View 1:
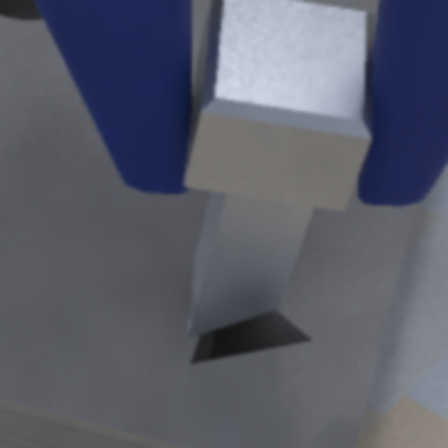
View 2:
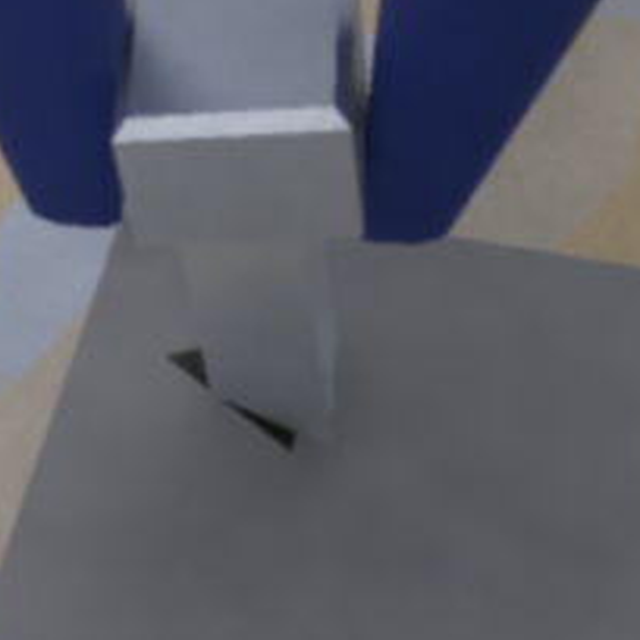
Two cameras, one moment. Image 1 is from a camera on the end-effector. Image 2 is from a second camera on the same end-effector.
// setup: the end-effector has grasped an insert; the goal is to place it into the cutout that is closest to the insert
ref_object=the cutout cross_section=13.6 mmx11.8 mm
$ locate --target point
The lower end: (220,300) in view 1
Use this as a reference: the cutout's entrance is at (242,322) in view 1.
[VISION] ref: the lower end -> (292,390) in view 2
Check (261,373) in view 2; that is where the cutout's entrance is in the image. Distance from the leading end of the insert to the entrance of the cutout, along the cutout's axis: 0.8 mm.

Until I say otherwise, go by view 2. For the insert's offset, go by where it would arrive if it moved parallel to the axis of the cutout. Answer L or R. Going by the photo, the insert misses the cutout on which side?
R
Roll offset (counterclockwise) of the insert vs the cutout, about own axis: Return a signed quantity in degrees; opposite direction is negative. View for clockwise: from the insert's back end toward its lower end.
11
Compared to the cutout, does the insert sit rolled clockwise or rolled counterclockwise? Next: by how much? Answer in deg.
counterclockwise, 11 degrees
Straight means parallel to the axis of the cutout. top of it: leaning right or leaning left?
left
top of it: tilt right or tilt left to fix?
right
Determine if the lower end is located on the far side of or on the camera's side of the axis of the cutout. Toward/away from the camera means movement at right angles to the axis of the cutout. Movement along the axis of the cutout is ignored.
camera's side
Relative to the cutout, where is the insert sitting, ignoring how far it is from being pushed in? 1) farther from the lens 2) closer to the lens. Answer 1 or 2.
2
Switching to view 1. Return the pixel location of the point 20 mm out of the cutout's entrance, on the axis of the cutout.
(258,205)
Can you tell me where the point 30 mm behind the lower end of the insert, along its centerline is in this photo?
(274,116)
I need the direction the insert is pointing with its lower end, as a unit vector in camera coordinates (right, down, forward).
[-0.15, 0.50, 0.85]
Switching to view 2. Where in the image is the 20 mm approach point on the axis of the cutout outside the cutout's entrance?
(258,207)
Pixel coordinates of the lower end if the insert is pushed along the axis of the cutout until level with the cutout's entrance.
(292,396)
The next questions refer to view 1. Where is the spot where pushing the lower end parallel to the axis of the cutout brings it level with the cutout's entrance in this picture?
(220,304)
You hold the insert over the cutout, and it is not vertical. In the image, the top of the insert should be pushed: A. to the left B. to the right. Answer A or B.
A
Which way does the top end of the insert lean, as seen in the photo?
Right
